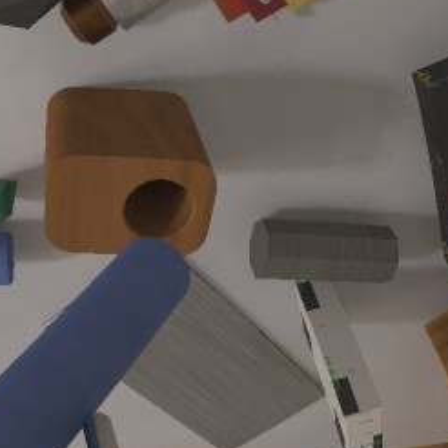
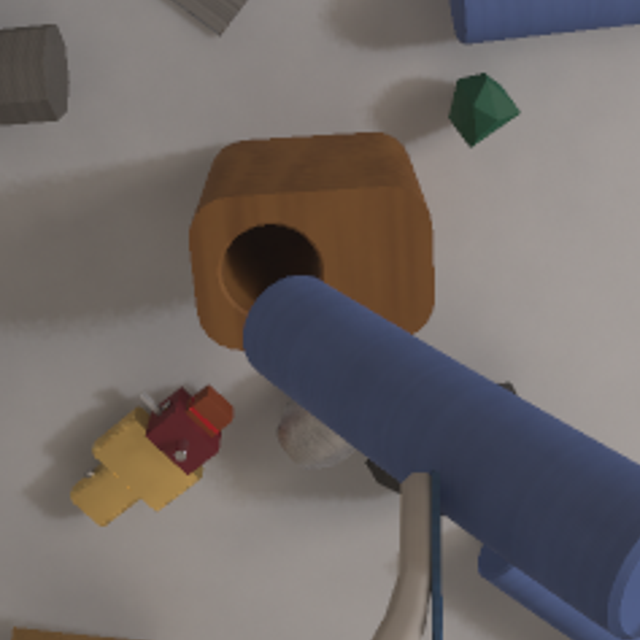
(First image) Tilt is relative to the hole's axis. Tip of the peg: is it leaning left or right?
Right.
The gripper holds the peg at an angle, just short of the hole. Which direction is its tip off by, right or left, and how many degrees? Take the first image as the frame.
Right, 29 degrees
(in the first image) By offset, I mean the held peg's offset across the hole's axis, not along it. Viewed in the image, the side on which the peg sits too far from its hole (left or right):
Left
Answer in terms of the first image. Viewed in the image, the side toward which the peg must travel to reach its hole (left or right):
Right
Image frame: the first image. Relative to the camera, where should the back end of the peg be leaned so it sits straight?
Away from the camera
